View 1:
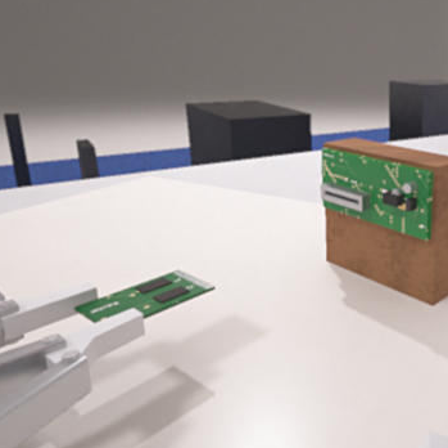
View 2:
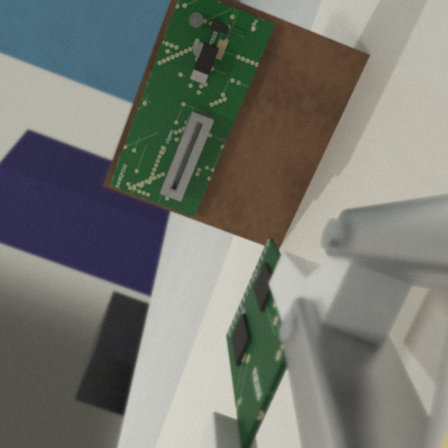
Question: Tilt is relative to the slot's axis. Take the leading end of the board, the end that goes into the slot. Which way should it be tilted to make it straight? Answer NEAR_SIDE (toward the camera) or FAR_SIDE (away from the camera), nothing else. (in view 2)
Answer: NEAR_SIDE
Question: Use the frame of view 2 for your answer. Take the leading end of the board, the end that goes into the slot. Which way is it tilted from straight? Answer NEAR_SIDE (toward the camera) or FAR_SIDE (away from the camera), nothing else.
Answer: FAR_SIDE
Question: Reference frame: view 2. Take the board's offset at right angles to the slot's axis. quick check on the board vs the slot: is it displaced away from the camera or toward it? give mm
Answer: away from the camera, 11.5 mm
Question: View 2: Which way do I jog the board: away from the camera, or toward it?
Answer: toward
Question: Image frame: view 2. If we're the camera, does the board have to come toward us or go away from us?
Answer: toward us
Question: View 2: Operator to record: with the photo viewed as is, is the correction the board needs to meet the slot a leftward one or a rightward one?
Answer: Leftward
